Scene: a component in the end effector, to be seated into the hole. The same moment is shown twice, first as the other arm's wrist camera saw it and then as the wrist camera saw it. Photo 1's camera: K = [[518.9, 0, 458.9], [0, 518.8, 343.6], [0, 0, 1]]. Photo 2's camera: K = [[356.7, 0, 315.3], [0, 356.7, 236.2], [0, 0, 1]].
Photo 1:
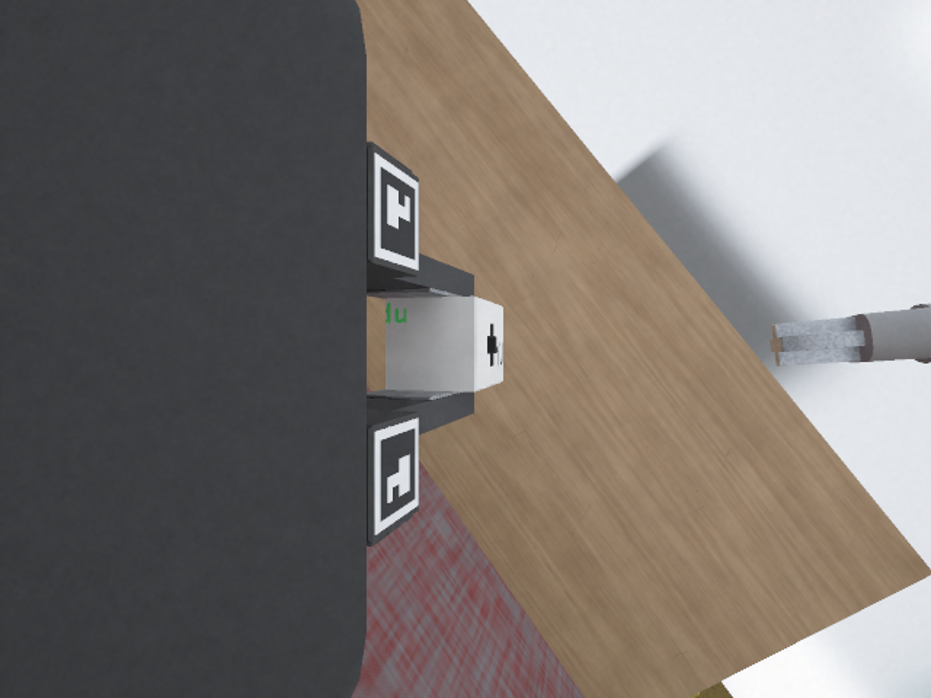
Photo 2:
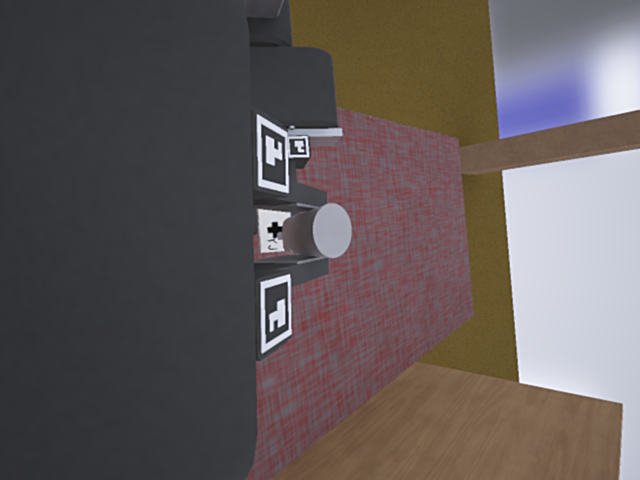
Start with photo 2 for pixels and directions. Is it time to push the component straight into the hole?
No. Swing the component's rear end 5° to the left, pivoting on its tip. Turn it 3° anticlockwise, as seen from its rear end. Move the component 4.4 mm toward the top of the picture. Then slide it straight in.
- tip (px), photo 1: x=775, y=345
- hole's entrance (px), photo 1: x=492, y=344
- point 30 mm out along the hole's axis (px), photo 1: x=610, y=344
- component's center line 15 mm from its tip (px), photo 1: x=850, y=339
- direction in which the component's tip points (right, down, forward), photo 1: [-0.95, 0.09, 0.30]
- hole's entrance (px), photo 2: x=275, y=229
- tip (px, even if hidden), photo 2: x=286, y=236
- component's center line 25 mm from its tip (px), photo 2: x=298, y=235
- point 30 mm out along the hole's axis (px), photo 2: x=279, y=229
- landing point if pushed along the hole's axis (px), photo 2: x=275, y=236
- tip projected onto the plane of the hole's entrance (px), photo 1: x=495, y=345
